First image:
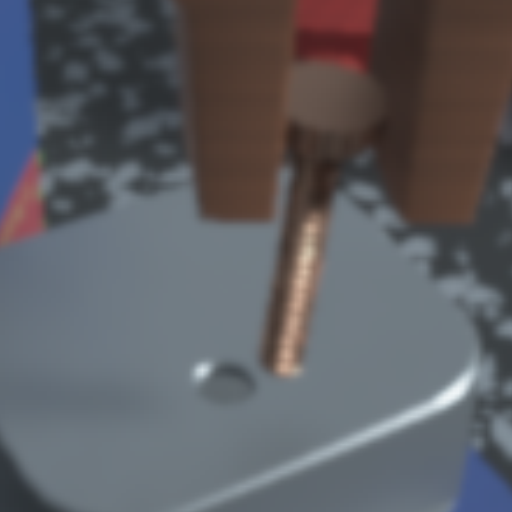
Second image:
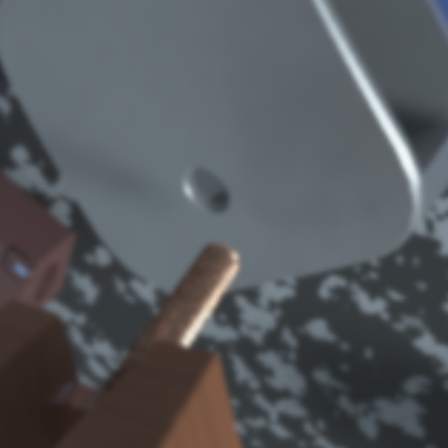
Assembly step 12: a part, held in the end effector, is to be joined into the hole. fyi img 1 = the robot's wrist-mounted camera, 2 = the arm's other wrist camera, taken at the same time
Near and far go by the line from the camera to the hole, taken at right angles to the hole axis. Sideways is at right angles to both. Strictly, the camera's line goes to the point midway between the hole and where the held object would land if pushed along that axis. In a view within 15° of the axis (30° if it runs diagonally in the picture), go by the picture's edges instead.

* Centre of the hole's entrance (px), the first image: (225,382)

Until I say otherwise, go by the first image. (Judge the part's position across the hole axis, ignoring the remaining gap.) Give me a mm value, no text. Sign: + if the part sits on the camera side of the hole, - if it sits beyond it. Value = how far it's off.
3.0

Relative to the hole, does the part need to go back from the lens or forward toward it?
Back from the lens, 3.0 mm.
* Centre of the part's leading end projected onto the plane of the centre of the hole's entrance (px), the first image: (277,407)
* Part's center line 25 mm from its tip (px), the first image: (323,125)
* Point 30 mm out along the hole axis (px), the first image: (230,106)
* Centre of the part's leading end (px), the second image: (222,257)
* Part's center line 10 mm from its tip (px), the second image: (179,317)
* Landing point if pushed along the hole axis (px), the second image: (248,228)
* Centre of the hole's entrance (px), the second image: (206,191)

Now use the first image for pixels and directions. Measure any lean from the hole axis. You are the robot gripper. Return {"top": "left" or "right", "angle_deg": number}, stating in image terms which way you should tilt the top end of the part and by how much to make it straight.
{"top": "left", "angle_deg": 6}

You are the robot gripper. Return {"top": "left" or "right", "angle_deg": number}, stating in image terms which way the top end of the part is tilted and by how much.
{"top": "right", "angle_deg": 6}
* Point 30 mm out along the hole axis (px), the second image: (32,363)
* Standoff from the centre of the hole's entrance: 0.0056 m
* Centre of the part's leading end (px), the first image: (279,361)

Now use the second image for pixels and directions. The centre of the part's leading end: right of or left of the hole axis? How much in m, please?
Right, 0.0056 m

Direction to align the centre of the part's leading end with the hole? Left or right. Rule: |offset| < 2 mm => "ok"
Left
